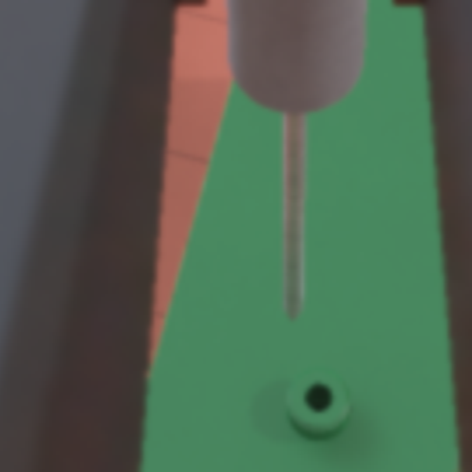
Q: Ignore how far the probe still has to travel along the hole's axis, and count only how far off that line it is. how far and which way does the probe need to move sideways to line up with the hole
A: 2 mm right

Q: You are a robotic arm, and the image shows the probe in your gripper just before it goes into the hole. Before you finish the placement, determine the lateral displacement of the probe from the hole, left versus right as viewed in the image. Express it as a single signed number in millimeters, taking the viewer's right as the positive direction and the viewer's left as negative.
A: -2 mm
